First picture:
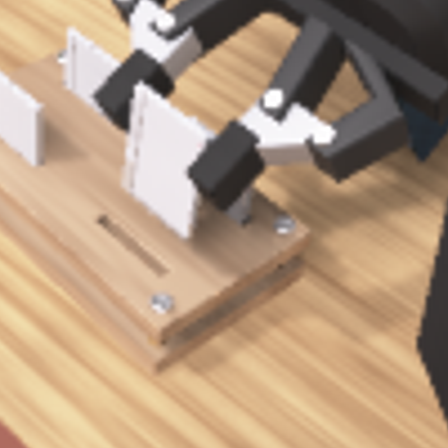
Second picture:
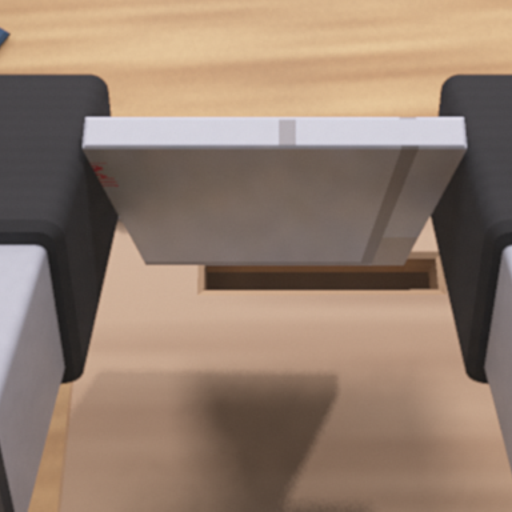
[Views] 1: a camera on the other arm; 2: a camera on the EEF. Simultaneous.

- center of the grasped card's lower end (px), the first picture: (156, 212)
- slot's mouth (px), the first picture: (132, 243)
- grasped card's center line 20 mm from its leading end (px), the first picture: (166, 149)
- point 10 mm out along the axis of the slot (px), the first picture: (134, 215)
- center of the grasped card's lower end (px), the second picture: (274, 254)
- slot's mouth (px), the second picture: (321, 272)
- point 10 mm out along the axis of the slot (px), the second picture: (327, 244)
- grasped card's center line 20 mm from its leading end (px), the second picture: (274, 189)
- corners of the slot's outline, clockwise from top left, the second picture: (204, 257), (436, 256), (439, 288), (203, 289)
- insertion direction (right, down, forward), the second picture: [-0.01, 0.50, 0.86]
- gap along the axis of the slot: 14 mm
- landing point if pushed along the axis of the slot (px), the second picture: (272, 292)
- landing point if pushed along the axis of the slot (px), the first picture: (152, 251)
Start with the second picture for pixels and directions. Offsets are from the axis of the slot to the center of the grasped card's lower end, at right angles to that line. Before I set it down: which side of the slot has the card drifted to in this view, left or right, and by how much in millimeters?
Left, 5 millimeters
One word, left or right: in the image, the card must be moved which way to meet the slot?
right
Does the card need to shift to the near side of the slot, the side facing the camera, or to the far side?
far
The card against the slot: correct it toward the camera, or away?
away
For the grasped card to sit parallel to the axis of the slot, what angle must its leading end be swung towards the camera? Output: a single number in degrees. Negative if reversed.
+3.2
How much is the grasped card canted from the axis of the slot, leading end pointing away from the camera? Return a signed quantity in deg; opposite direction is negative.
+3.2
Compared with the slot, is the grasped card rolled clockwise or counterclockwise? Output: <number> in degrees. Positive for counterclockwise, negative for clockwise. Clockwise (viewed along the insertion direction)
-0.3
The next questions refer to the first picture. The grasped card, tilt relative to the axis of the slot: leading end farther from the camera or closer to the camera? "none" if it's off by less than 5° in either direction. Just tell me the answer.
none
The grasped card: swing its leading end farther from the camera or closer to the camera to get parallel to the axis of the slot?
farther
